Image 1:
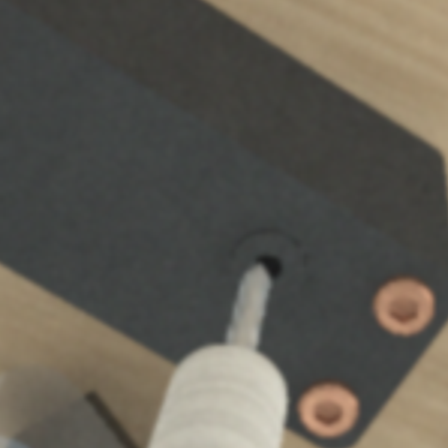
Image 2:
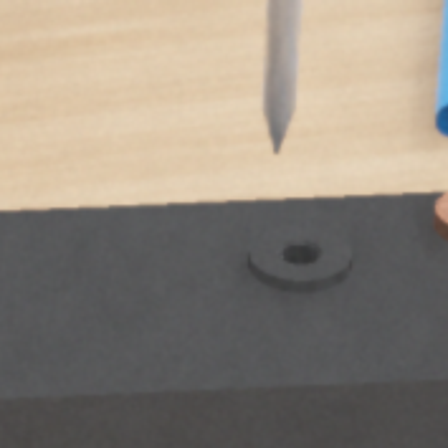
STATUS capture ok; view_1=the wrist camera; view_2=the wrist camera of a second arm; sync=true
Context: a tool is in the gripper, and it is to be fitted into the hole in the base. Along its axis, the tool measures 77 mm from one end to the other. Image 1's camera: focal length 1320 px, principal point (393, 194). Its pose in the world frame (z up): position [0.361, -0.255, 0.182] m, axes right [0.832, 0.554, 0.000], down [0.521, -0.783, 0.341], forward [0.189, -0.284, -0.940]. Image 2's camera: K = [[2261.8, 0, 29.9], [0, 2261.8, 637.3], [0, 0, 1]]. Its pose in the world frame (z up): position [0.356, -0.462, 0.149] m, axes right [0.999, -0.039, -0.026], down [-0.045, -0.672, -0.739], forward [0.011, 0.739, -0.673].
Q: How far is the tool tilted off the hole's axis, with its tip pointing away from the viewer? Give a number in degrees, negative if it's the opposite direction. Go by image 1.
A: 0
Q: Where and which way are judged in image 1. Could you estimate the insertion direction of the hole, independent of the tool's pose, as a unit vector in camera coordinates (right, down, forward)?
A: [0.00, -0.34, 0.94]
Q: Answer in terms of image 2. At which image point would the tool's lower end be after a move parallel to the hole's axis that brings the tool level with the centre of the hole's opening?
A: (272, 234)
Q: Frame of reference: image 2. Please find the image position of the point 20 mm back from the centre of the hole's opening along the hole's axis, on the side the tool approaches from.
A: (314, 20)
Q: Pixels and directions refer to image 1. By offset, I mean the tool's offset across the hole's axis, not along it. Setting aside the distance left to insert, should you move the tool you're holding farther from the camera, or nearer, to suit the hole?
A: Farther
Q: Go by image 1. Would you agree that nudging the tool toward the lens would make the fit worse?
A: Yes
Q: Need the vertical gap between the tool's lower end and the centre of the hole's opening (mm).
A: 7
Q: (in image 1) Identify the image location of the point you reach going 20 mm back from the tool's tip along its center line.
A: (238, 354)
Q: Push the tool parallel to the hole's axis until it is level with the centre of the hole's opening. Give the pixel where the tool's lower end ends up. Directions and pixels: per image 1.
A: (266, 239)
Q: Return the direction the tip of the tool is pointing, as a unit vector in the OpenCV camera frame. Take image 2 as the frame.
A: [0.03, 0.74, 0.67]
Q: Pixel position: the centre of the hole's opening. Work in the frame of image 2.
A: (300, 252)
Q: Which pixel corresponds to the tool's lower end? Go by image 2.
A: (276, 152)
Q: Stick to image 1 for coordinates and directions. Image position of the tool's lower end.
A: (259, 266)
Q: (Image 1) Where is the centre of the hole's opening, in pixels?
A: (268, 267)
